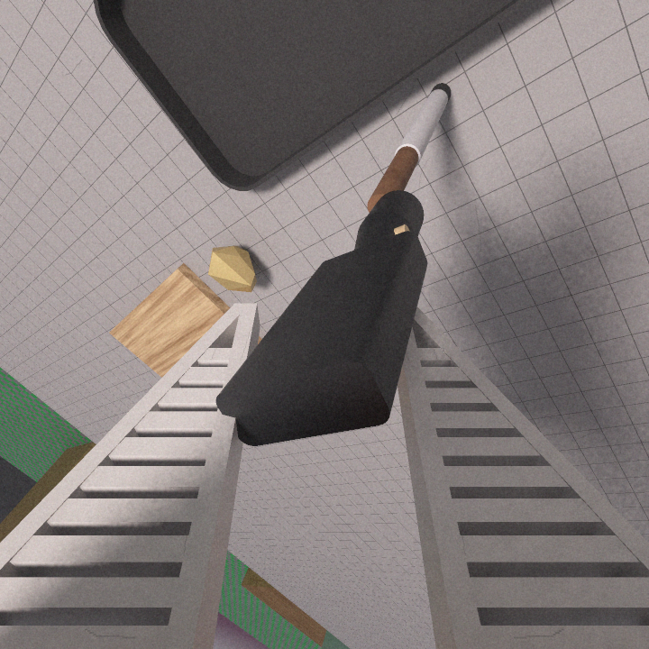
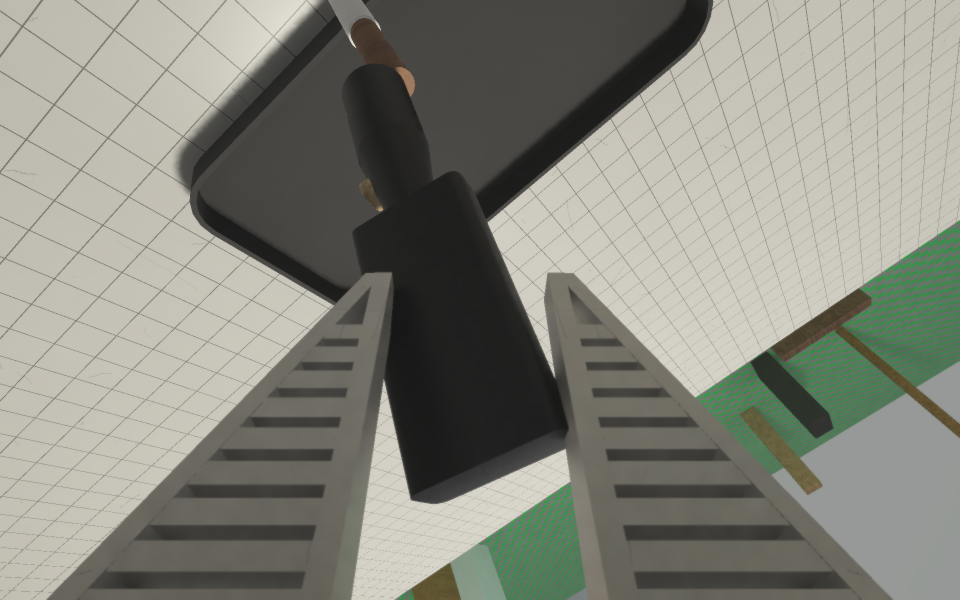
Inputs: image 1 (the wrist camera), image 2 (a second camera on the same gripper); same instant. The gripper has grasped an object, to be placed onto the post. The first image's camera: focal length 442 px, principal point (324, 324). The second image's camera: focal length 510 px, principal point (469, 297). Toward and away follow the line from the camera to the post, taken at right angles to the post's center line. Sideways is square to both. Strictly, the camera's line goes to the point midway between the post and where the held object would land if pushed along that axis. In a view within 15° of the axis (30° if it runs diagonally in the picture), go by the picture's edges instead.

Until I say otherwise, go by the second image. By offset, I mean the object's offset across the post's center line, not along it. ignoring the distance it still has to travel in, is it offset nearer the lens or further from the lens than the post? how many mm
nearer the lens, 2.4 mm
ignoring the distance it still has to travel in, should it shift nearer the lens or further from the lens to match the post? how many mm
further from the lens, 2.4 mm
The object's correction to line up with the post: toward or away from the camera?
Away
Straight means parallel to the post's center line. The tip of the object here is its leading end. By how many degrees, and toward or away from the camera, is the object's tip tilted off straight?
9.3 degrees, toward the camera.
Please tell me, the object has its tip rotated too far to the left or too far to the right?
Too far to the right.
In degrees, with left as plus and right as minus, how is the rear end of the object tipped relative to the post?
+6.3°
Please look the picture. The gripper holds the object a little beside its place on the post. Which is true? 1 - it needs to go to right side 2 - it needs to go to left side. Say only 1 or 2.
1
